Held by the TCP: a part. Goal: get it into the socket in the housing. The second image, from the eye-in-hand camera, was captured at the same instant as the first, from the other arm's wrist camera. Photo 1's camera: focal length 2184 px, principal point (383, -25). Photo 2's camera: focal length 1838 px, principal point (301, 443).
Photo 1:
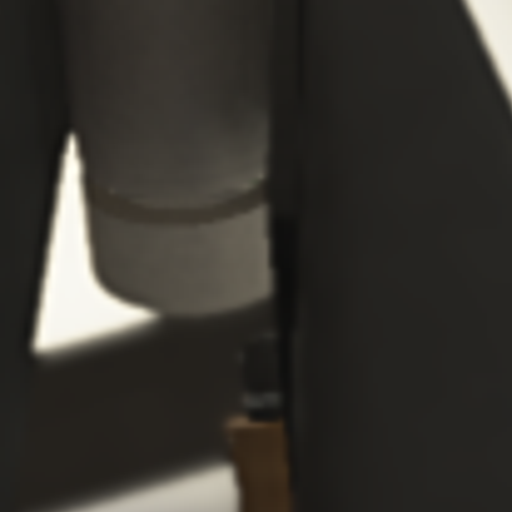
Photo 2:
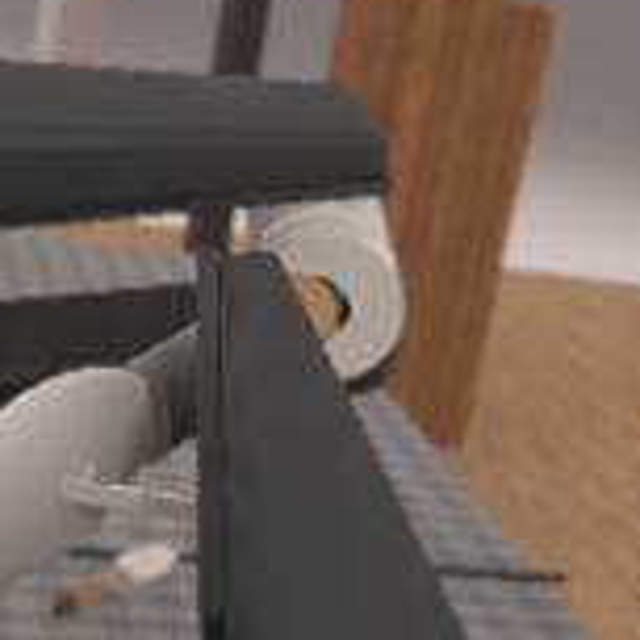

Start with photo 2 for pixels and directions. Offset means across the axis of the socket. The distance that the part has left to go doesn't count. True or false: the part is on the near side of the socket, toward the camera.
True
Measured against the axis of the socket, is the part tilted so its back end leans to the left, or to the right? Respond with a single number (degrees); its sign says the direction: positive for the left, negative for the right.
28
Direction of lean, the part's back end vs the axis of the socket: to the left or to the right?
left
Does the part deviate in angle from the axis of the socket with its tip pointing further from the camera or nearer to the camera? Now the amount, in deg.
8 deg further
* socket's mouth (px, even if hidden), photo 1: (197, 253)
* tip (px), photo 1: (267, 336)
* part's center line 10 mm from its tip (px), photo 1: (288, 507)
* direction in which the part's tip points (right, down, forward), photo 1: [-0.13, -0.99, 0.06]
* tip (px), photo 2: (327, 295)
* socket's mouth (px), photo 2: (326, 310)
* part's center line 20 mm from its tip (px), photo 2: (200, 376)
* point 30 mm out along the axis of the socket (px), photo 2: (353, 477)
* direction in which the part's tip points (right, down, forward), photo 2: [0.45, -0.34, 0.83]
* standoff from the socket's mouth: 5.9 mm
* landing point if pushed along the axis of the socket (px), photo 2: (323, 268)
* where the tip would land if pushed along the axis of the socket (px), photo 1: (260, 251)
